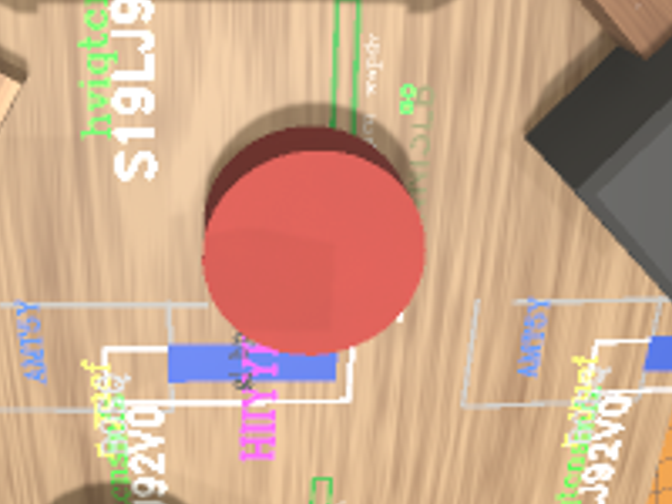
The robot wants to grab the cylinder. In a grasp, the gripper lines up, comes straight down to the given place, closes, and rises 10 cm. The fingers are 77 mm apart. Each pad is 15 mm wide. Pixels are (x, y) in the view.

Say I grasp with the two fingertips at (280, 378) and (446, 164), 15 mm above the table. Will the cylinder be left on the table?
No.
